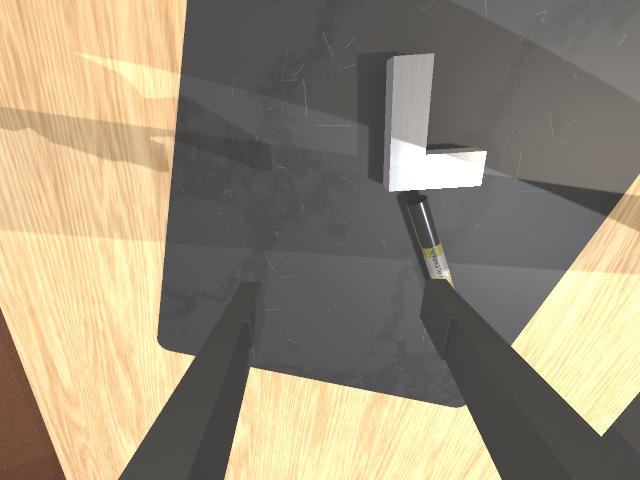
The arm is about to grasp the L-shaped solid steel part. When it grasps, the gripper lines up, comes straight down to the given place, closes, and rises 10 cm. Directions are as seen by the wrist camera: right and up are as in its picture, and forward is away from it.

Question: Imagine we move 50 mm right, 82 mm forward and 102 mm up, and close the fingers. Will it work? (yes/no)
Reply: yes
